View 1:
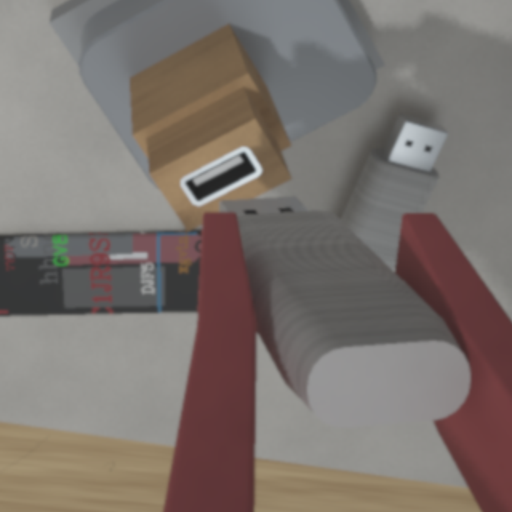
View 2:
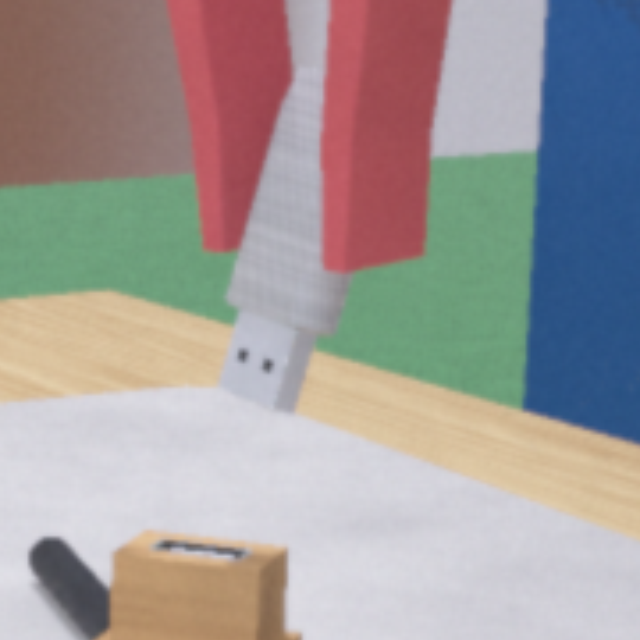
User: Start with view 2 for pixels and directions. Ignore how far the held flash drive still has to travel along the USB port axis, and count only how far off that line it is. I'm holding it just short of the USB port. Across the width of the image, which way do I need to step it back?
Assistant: To the left.
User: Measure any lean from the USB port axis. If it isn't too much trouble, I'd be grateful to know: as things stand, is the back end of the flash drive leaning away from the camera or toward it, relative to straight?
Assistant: Away
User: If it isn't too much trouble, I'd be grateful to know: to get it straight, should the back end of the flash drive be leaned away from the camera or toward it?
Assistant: Toward
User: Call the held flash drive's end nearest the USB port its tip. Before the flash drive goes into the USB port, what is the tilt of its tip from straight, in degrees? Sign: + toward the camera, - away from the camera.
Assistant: +5°
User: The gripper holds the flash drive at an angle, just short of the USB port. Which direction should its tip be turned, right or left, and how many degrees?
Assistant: Right, 14 degrees
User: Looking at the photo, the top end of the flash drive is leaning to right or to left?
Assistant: right
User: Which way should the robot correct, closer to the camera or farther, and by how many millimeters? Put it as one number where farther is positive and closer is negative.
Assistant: -2.6 mm
